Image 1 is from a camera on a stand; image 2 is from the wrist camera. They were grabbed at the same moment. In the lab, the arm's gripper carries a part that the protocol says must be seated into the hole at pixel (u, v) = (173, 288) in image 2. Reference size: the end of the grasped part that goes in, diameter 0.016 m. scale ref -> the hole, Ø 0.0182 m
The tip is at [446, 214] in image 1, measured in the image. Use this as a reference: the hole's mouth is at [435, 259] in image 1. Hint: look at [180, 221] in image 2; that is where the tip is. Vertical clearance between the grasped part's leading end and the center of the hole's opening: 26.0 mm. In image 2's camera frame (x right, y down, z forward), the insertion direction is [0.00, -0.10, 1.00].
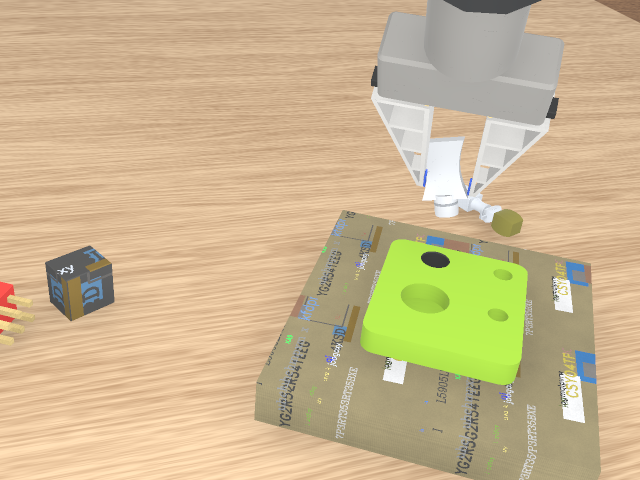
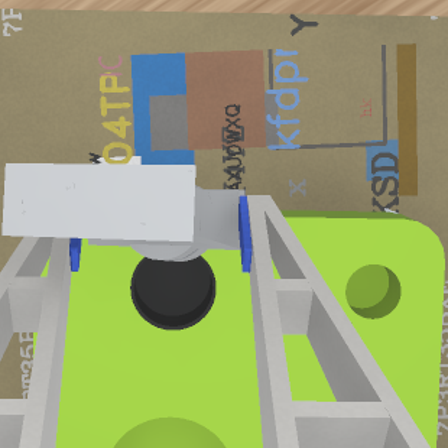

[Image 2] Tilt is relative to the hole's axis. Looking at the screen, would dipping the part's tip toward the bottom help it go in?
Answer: No
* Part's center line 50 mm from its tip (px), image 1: [441, 142]
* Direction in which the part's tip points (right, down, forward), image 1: [0.13, 0.93, 0.33]
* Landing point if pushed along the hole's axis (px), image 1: [440, 245]
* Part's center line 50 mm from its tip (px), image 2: [99, 202]
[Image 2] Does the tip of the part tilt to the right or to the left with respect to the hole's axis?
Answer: Right
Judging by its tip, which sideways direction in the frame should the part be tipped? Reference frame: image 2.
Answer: Left
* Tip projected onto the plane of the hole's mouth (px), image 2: [178, 208]
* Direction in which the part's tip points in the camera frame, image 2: [0.27, 0.08, 0.96]
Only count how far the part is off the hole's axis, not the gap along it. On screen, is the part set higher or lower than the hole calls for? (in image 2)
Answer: higher
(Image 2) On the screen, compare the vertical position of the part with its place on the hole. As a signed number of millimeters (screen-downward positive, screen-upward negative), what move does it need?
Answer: +18 mm
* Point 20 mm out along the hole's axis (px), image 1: [440, 234]
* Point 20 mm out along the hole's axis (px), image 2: [174, 306]
